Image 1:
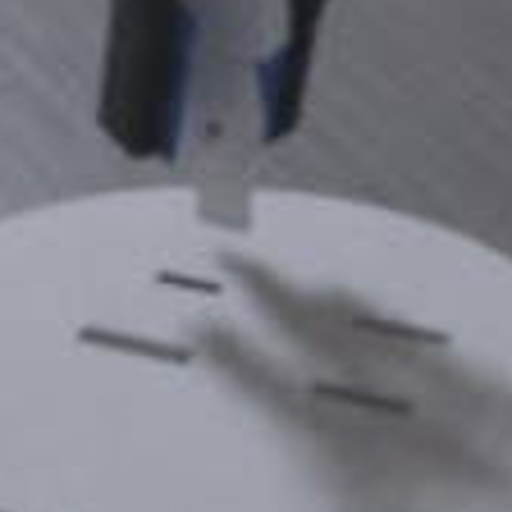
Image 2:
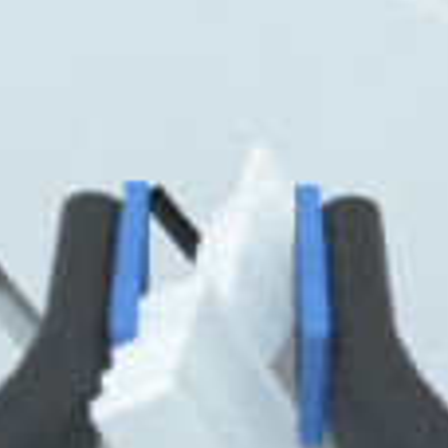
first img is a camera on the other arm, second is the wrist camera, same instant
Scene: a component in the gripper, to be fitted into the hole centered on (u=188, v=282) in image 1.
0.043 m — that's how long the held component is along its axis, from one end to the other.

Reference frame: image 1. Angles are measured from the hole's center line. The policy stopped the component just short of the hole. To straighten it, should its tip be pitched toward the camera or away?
Its tip should be pitched toward the camera.

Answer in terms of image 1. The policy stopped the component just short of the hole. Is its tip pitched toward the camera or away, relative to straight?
Its tip is pitched away from the camera.

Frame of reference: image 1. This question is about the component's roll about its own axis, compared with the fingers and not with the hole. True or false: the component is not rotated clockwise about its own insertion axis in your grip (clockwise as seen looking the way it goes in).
True

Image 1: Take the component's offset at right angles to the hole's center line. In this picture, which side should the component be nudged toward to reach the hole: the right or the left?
It should be nudged toward the left.

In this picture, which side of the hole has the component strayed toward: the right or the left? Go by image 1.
It has strayed toward the right.

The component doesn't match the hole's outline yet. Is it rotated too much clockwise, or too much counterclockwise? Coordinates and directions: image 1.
It's rotated too much clockwise.

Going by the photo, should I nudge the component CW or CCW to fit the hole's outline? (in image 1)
Nudge it 7° CCW.

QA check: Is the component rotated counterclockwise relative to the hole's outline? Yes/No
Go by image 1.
No

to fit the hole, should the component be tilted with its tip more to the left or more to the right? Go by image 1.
left

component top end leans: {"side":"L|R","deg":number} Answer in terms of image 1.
{"side":"L","deg":3}

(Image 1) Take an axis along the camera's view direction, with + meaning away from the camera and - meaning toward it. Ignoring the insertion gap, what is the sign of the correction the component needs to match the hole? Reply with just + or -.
-

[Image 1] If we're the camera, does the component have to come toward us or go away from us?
toward us

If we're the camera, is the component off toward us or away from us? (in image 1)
away from us
